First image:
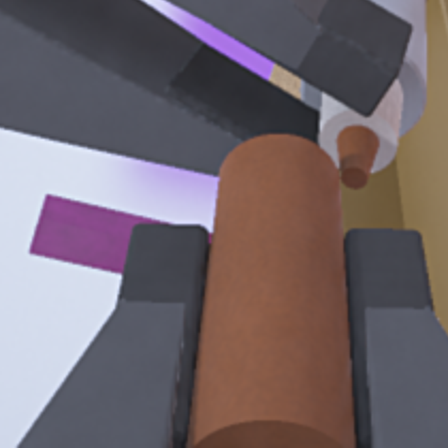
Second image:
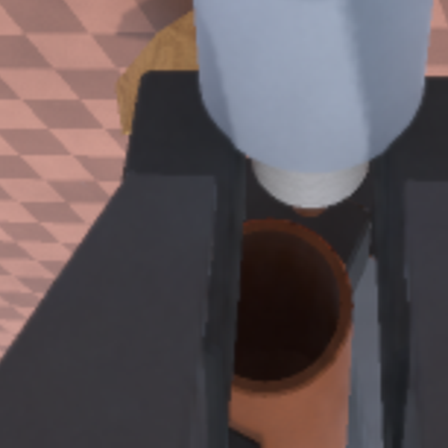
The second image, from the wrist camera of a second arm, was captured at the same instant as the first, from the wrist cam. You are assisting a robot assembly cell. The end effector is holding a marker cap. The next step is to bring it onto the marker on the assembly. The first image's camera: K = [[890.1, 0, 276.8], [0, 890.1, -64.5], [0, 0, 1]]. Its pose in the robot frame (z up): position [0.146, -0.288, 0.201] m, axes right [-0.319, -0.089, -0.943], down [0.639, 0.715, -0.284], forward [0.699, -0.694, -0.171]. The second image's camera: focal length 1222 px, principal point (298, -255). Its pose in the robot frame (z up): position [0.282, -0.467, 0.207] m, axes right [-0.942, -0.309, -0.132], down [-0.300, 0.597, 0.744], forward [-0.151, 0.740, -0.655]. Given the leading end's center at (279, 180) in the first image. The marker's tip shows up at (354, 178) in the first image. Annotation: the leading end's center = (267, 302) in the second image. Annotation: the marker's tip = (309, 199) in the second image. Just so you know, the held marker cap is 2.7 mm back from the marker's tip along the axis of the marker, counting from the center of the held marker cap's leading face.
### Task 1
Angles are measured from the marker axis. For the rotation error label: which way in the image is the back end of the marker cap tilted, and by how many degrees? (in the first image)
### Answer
Right, 7°
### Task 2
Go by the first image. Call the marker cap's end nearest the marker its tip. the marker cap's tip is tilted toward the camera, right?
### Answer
yes
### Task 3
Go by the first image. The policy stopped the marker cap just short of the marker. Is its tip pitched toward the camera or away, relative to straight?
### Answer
Its tip is pitched toward the camera.
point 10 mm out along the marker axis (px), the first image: (349, 229)
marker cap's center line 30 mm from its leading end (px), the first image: (273, 378)
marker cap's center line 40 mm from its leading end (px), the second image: (278, 427)
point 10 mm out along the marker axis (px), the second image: (308, 251)
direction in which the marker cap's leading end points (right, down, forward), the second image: [-0.01, -0.70, -0.72]
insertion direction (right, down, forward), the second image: [0.00, -0.78, -0.62]
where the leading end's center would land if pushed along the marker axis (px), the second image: (266, 288)
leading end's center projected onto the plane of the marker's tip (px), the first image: (282, 168)
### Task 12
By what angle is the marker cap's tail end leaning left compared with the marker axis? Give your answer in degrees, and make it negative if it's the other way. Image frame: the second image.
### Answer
-1
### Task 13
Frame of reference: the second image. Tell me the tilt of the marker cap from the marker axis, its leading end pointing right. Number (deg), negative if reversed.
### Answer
-1
